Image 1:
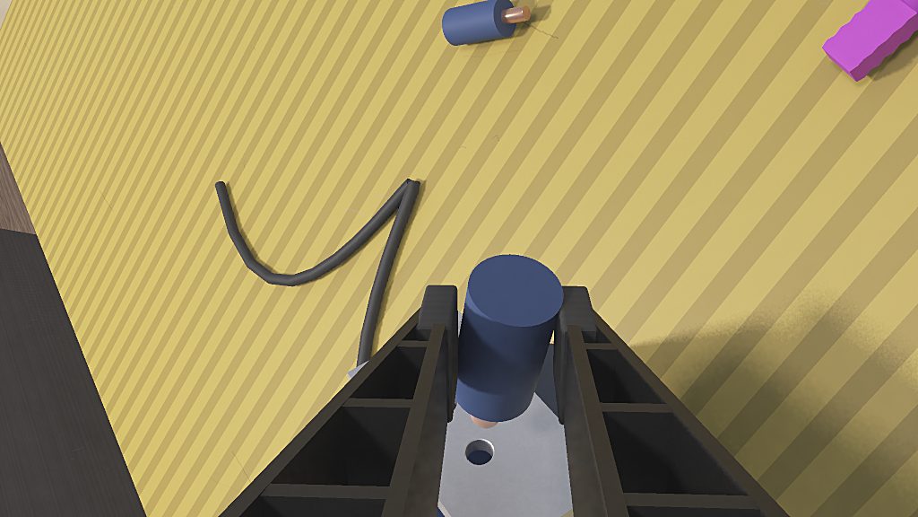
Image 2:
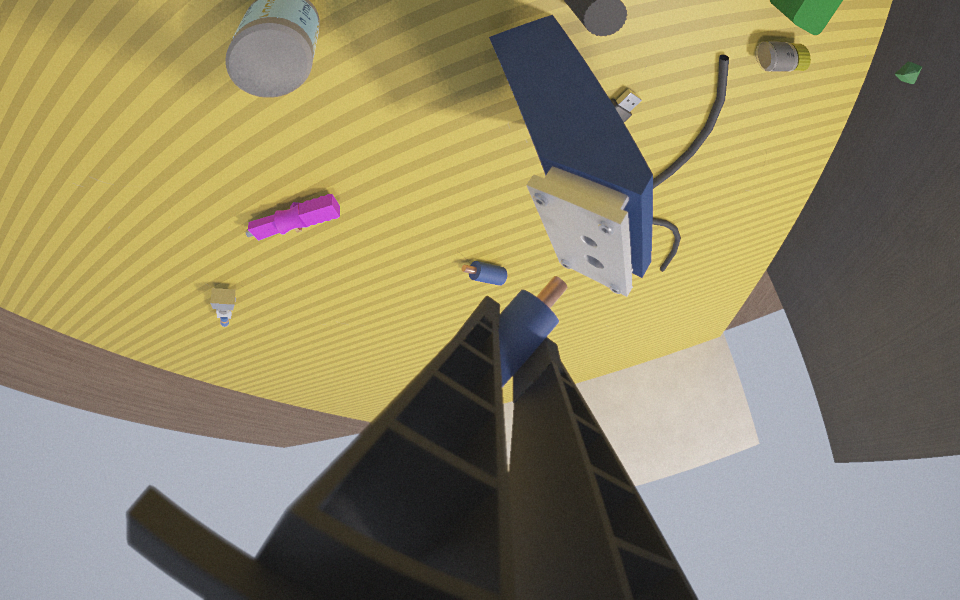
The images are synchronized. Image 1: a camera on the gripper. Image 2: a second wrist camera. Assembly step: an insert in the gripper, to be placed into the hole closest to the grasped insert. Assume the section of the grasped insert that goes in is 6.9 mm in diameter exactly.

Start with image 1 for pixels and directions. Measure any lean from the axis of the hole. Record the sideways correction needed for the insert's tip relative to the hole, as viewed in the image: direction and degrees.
Right, 8°
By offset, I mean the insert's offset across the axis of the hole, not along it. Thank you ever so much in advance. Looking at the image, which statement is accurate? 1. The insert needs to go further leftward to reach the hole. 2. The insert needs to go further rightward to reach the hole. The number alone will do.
1
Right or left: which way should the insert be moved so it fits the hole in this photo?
left
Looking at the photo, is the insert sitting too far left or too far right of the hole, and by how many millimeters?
Too far right, 1.7 mm
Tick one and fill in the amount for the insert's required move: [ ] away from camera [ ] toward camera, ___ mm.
Away from camera, 3.0 mm
